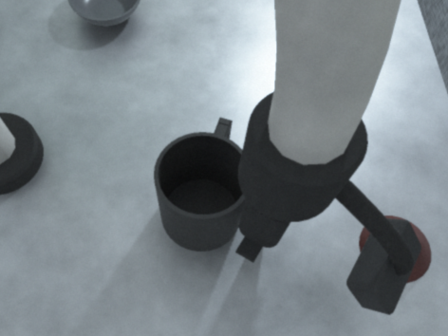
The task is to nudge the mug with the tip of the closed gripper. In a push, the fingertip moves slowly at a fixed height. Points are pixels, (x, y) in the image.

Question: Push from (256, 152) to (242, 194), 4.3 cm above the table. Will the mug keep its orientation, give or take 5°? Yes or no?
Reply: No

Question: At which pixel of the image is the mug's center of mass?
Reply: (203, 193)

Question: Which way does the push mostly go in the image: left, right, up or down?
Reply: down
